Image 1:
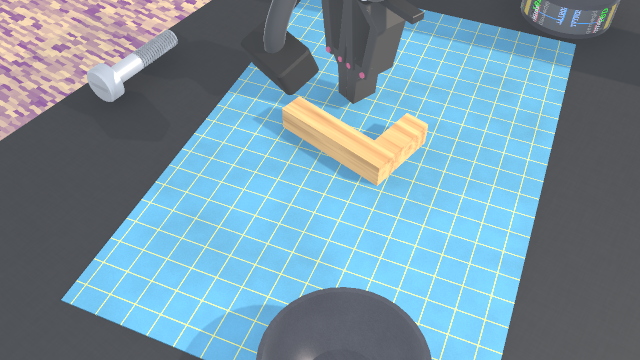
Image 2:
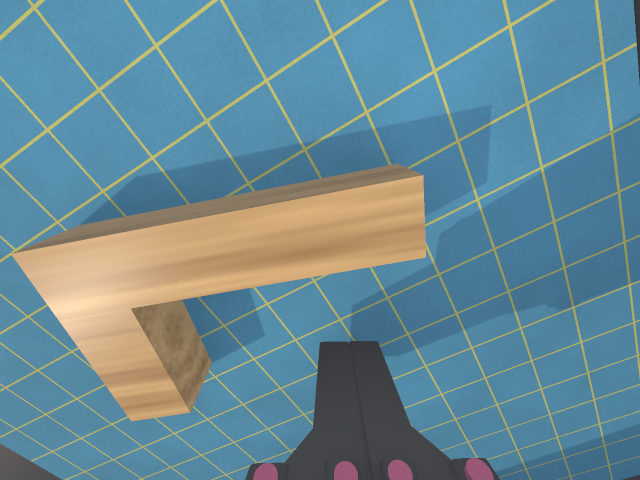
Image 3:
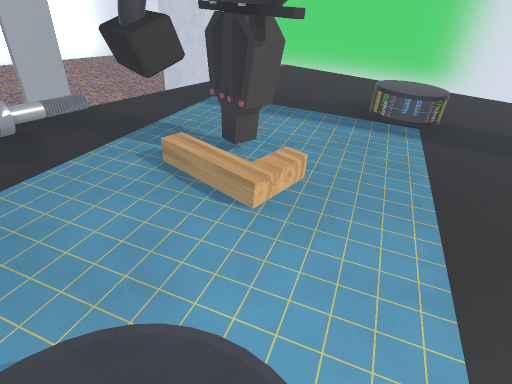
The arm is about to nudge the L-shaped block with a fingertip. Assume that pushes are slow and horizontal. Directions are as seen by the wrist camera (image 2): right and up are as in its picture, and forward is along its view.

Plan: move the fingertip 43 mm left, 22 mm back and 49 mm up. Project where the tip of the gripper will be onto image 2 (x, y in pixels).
(187, 217)

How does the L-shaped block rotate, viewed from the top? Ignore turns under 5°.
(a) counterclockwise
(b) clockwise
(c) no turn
a
